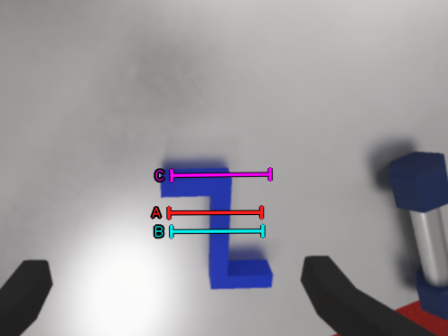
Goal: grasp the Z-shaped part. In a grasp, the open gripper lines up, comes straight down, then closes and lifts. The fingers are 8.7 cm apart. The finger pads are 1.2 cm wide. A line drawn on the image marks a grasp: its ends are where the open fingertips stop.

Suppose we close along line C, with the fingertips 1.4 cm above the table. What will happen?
A finger hits the Z-shaped part on the way in.
